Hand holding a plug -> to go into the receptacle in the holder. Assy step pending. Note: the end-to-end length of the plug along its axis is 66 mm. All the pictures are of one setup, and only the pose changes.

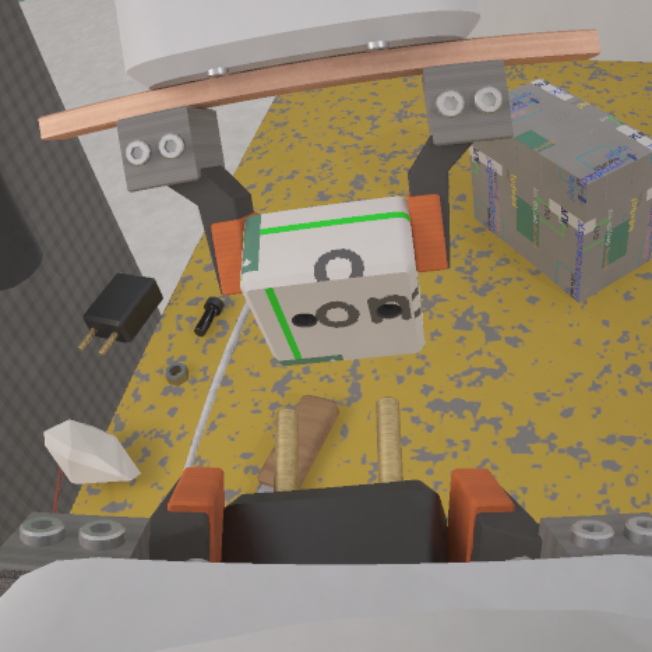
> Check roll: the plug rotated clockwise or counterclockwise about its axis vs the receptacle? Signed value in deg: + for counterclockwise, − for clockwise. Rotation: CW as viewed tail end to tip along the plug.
3

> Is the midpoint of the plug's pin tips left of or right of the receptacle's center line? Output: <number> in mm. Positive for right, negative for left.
-2.4

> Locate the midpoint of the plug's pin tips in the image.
[336, 406]

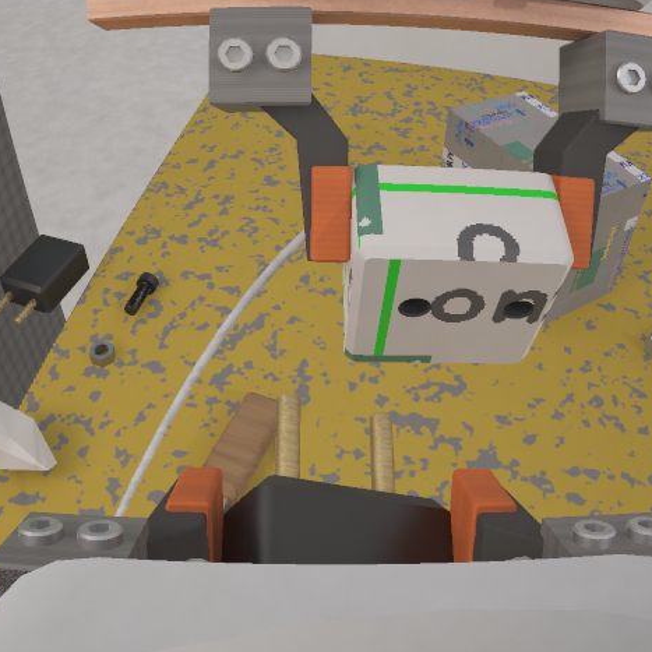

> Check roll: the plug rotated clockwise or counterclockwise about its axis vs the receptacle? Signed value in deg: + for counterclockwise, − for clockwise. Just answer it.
-23

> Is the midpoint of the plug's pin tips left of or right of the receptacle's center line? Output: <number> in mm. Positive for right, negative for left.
-25.1

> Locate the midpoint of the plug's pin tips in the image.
[335, 407]

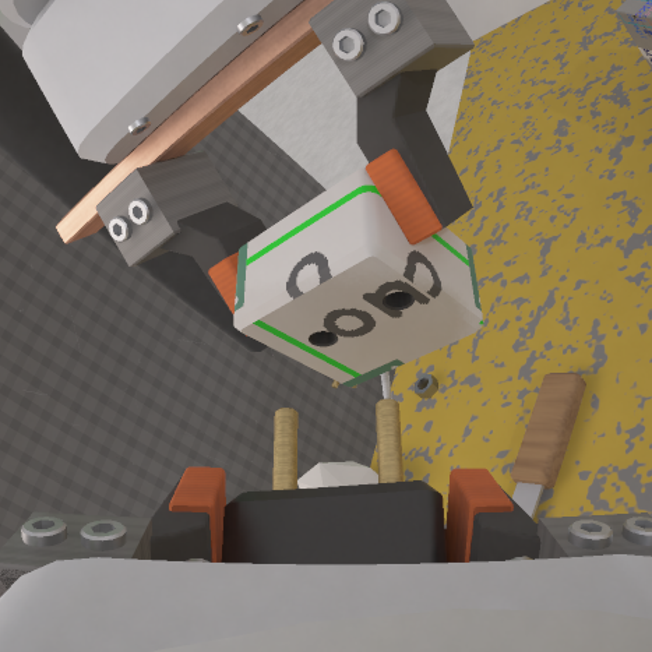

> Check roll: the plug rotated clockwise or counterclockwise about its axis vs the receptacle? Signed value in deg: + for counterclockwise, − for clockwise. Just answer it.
-33

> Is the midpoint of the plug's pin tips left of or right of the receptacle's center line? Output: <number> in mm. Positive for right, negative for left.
-4.8

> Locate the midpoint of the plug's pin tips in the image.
[336, 407]

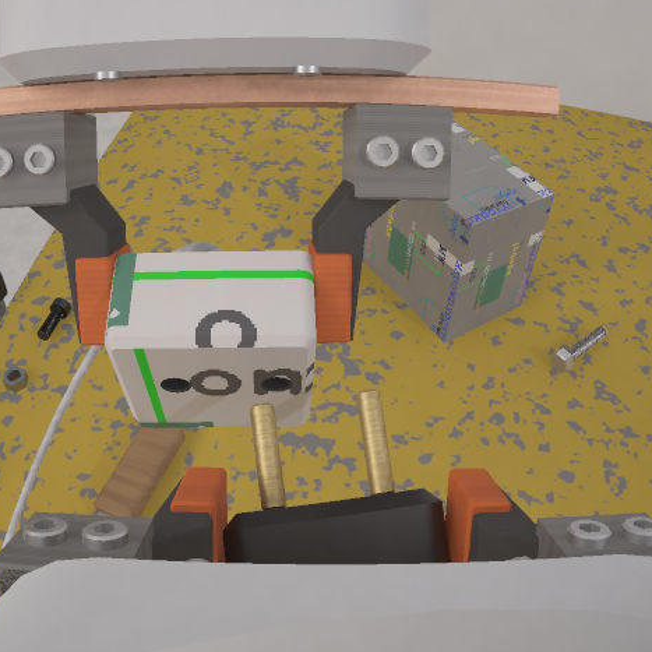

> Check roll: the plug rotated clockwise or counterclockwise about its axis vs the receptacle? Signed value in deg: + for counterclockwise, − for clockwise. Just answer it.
3

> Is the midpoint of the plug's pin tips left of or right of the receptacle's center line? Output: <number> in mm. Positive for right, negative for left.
16.1

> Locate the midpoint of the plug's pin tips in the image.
[314, 398]
